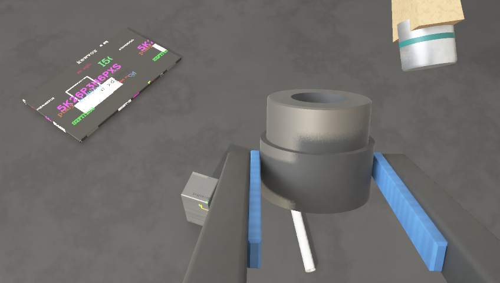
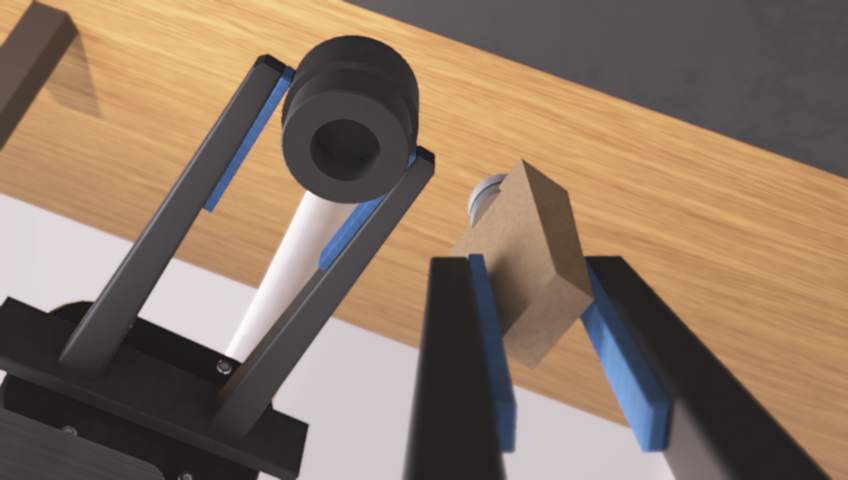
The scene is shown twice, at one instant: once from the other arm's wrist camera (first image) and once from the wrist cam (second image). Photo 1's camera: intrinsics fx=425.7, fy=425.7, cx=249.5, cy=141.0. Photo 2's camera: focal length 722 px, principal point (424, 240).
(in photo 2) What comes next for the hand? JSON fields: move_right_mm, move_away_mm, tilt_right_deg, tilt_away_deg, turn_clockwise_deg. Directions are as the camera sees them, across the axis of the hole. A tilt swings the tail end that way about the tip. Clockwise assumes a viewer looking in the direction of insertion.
{"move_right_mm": -30.3, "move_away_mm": -7.8, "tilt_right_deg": 0, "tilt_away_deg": 16, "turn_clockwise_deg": 0}
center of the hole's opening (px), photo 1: (318, 97)
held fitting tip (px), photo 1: (429, 66)
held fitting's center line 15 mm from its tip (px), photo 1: (422, 8)
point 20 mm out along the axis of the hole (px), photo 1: (323, 10)
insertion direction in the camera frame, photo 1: [-0.01, 0.96, 0.29]
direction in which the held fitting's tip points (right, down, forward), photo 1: [0.14, 0.99, 0.04]
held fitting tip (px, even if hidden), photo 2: (502, 206)
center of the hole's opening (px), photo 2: (345, 151)
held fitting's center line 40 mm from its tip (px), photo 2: (532, 291)
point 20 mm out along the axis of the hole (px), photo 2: (334, 209)
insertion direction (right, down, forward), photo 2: [0.01, -0.59, 0.81]
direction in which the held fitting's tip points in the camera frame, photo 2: [0.00, -0.34, 0.94]
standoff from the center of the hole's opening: 6.5 mm
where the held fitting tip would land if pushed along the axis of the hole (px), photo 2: (499, 188)
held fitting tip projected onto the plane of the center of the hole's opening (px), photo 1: (426, 91)
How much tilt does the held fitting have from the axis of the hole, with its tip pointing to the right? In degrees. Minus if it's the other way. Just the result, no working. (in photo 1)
12
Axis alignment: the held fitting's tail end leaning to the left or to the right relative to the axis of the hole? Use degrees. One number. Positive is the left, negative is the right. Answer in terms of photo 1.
12
